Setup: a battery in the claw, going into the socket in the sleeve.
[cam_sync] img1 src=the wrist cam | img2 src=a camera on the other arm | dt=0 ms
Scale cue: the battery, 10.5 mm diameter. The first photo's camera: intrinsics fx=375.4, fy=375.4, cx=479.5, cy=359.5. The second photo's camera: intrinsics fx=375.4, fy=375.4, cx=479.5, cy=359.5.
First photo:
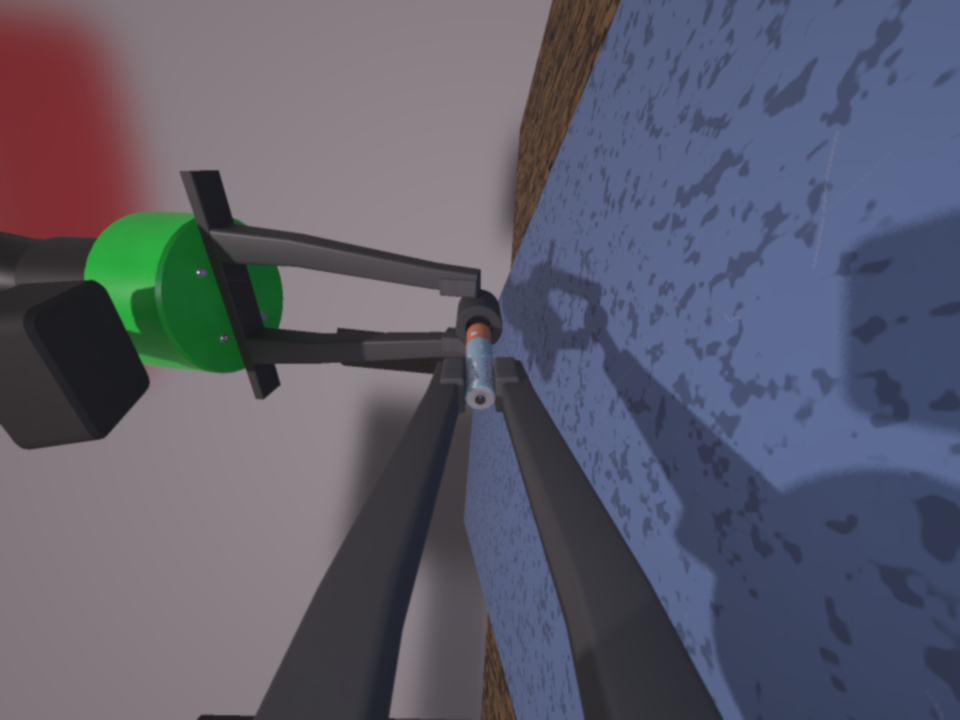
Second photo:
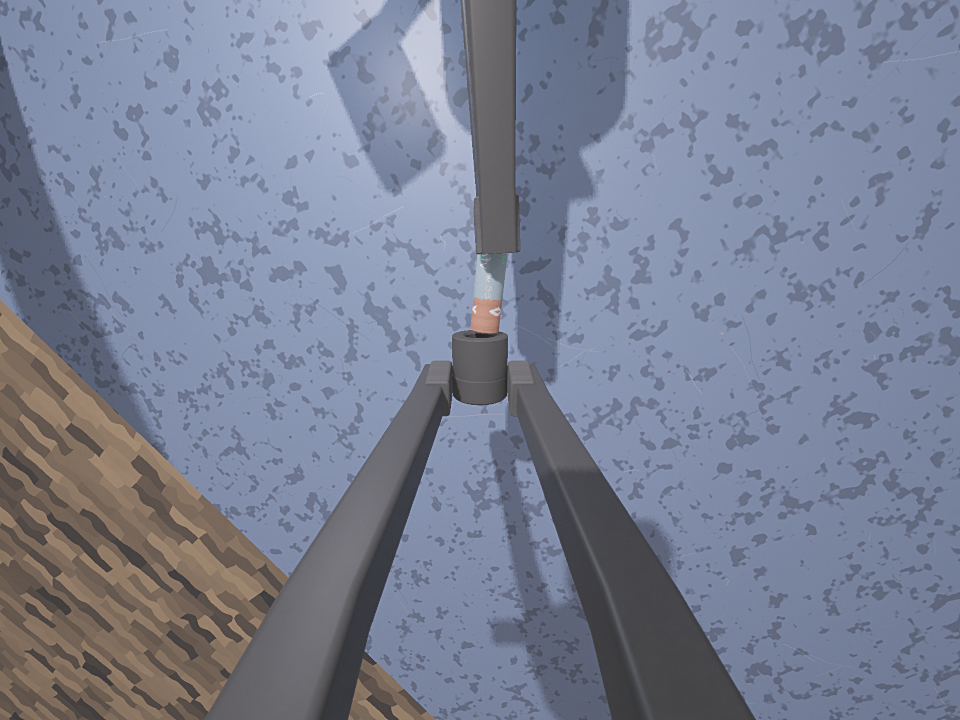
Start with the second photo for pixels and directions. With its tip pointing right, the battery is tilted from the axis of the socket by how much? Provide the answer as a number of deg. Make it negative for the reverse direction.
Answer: -6
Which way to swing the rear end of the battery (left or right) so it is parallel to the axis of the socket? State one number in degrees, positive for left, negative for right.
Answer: +6
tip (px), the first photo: (478, 333)
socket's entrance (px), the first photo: (479, 328)
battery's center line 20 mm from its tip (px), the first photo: (479, 359)
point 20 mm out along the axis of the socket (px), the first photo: (479, 349)
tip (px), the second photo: (484, 331)
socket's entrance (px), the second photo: (480, 334)
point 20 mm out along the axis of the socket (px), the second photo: (480, 279)
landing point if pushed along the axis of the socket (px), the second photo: (484, 334)
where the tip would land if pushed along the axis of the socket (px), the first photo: (478, 332)
